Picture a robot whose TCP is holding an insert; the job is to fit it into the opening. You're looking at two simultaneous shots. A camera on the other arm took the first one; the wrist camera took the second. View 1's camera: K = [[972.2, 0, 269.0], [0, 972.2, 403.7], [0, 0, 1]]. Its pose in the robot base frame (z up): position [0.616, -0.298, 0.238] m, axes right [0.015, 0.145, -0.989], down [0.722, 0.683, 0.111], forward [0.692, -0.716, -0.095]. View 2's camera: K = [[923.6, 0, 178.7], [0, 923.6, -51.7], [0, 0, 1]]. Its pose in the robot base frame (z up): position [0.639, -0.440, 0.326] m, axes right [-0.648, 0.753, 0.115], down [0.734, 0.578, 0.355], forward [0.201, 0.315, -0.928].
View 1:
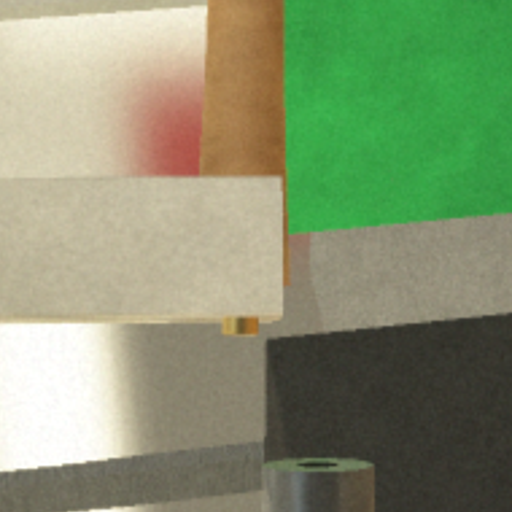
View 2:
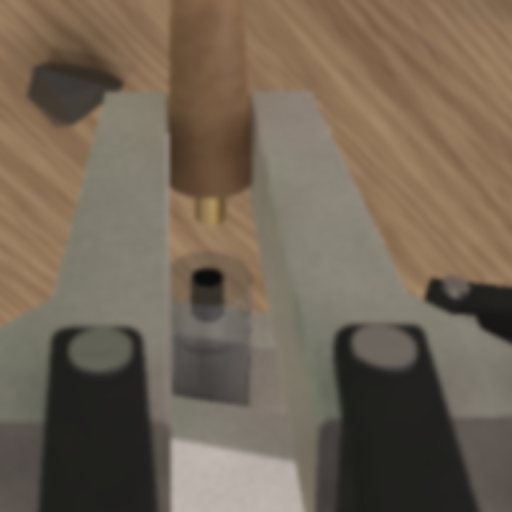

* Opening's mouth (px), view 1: [317, 464]
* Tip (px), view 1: [239, 334]
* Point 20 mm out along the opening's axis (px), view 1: [315, 284]
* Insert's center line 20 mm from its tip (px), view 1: [243, 152]
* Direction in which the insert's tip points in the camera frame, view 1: [-0.02, 1.00, 0.03]
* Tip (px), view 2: [210, 217]
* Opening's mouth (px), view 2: [207, 277]
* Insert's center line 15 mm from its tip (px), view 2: [208, 106]
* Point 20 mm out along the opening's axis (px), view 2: [209, 146]
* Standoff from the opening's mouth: 15 mm
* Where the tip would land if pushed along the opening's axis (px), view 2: [209, 317]
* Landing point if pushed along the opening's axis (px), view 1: [241, 465]

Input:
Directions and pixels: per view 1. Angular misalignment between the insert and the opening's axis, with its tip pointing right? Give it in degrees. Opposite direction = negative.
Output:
-1.7

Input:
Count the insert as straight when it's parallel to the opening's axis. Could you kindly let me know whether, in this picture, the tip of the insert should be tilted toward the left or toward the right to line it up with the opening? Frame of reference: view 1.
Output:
The tip should be tilted toward the right.

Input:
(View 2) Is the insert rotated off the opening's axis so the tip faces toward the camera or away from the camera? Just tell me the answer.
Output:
Toward

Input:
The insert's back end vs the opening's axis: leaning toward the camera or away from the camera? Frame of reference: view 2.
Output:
Away
